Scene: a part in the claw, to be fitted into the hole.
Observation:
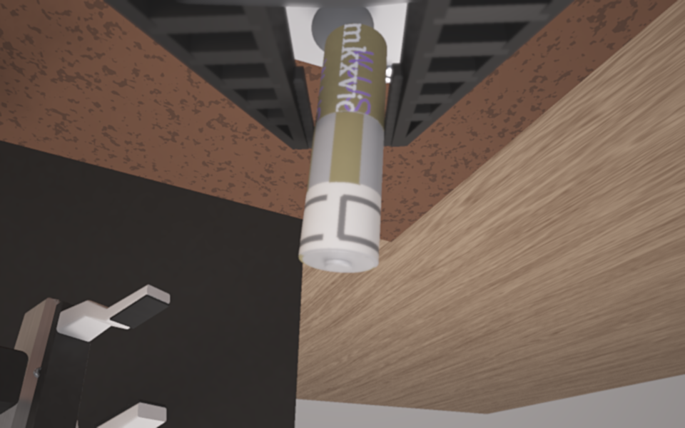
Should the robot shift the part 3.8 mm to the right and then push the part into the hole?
No. That move goes the wrong way. Tilt the part's rear end 5° to the right and 11° nearer to the camera, pivoting on its leading end. Shift the part 3.8 mm to the left. Then guide it straight in.
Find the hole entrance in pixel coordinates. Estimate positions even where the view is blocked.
(342, 29)
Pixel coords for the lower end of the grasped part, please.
(356, 48)
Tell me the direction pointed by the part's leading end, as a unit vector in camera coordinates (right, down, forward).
[0.08, -0.92, 0.39]
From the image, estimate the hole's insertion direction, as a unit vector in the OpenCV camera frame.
[-0.01, -0.83, 0.56]
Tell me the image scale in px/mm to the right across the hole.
3.3
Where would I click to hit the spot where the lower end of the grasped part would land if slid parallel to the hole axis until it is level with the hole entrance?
(355, 28)
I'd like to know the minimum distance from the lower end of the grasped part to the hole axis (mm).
3.8 mm
